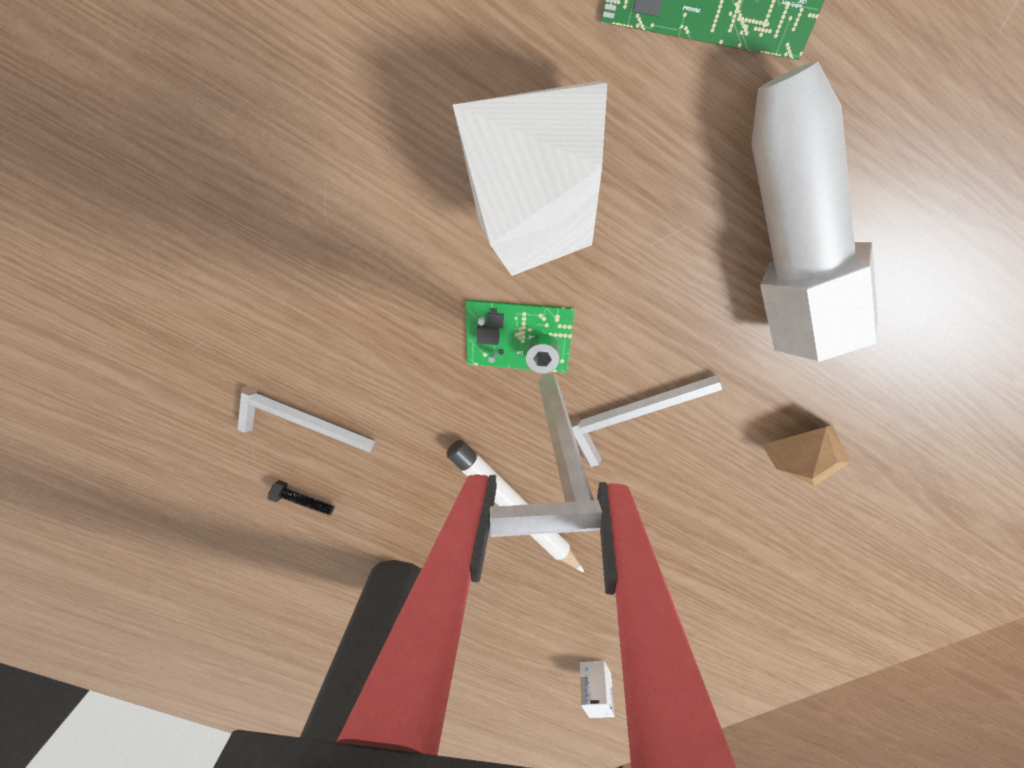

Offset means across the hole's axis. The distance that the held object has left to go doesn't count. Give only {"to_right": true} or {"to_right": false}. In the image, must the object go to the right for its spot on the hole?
{"to_right": false}
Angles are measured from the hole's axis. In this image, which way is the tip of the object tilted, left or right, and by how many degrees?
Left, 9.6 degrees
